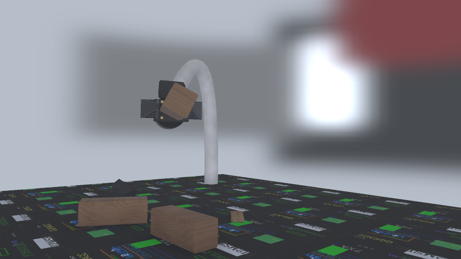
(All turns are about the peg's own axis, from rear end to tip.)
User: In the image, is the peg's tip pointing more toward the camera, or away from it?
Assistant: Toward

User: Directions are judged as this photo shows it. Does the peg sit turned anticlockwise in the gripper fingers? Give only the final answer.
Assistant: No

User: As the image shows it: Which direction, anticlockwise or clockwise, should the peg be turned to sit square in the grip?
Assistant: Anticlockwise
